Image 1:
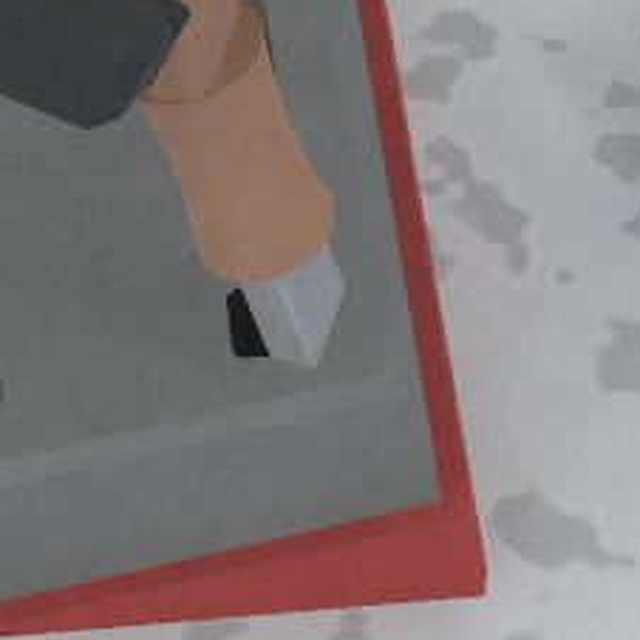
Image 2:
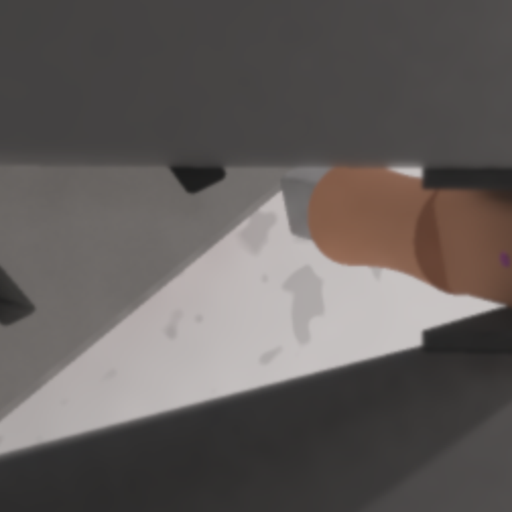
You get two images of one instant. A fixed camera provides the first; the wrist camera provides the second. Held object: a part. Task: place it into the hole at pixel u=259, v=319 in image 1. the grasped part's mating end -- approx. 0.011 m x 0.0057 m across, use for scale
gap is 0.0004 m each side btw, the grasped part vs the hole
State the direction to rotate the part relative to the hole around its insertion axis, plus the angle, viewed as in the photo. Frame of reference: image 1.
counterclockwise, 23°
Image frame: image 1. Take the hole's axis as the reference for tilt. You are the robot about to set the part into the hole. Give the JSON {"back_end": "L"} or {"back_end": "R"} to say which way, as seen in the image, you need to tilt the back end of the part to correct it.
{"back_end": "R"}
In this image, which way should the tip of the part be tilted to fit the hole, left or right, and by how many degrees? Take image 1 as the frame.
Left, 4 degrees
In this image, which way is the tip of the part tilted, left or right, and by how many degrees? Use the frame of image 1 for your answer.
Right, 4 degrees
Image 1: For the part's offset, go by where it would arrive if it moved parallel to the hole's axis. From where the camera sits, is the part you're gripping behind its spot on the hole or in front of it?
In front
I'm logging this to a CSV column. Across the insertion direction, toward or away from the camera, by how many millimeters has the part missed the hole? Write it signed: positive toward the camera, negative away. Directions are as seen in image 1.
13
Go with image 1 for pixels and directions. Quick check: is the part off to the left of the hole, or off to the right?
It's off to the right.
